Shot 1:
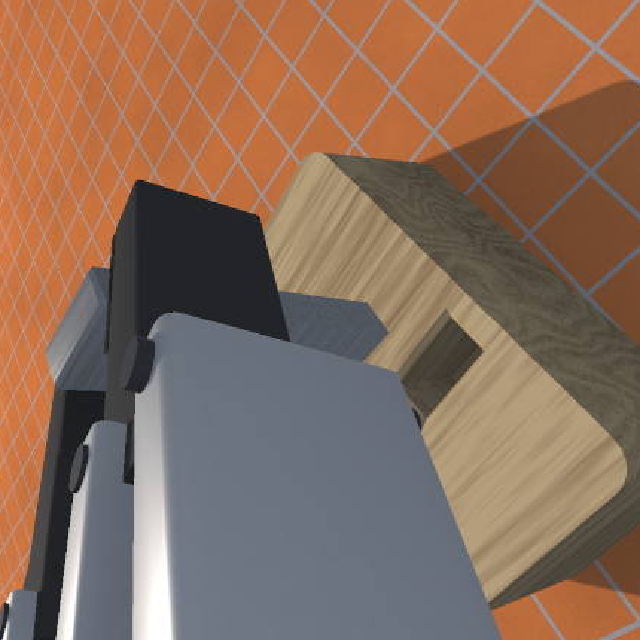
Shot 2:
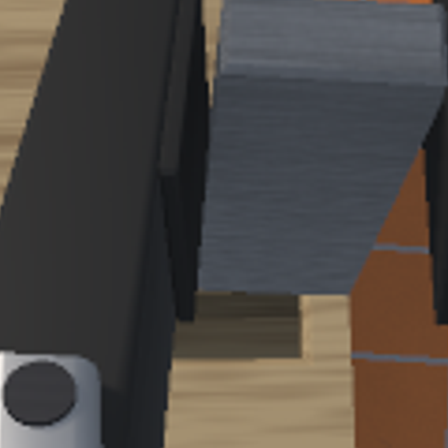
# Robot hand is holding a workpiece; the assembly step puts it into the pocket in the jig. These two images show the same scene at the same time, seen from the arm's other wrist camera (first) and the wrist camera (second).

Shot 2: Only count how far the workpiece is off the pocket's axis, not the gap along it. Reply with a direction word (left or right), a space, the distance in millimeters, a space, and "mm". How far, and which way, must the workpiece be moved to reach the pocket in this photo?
left 5.7 mm
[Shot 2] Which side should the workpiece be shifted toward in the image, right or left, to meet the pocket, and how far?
Left, 5.7 mm
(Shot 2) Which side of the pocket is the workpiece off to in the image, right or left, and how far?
Right, 5.7 mm
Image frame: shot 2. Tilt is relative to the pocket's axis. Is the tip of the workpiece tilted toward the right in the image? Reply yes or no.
no
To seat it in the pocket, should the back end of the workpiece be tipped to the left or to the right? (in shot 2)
left
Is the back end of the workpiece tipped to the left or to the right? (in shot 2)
right
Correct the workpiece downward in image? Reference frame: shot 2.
Yes
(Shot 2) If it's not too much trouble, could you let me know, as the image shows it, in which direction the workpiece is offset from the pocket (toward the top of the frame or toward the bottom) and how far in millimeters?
Toward the top of the frame, 1.8 mm
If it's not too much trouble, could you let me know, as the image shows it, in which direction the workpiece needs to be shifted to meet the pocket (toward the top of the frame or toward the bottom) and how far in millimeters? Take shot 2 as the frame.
Toward the bottom of the frame, 1.8 mm
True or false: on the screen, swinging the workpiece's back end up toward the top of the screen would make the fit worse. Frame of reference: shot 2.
True
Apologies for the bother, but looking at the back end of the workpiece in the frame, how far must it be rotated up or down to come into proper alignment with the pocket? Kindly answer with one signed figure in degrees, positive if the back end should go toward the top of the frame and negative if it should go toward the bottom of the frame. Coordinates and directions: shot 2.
-5°
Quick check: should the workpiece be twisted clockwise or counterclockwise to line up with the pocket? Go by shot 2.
counterclockwise
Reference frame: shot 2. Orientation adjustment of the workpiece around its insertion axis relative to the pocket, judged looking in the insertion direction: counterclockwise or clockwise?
counterclockwise
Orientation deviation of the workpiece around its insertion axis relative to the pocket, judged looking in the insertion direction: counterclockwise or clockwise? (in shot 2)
clockwise
